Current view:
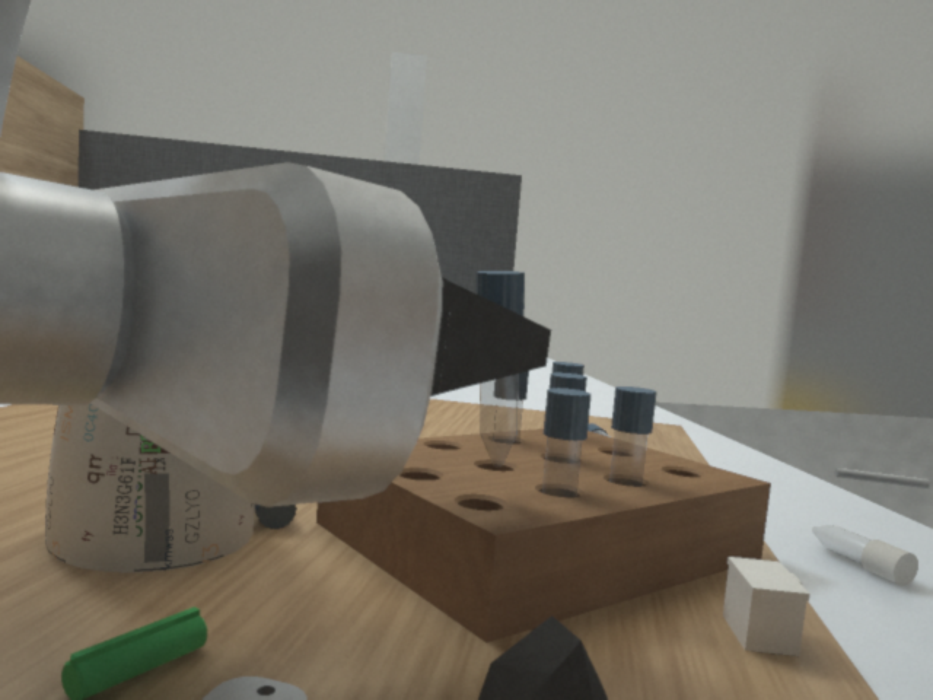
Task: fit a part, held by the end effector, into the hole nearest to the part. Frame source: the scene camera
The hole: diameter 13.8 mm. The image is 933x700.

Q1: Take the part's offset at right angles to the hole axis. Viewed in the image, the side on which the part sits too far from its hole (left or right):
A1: Right
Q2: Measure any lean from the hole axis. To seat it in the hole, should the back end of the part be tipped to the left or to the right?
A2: right
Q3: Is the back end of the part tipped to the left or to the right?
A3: left
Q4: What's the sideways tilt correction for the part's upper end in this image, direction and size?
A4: Right, 4°
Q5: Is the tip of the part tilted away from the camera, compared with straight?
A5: Yes
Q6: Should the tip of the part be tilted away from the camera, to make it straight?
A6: No
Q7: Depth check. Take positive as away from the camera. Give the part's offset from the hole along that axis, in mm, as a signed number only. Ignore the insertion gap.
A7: +4.2
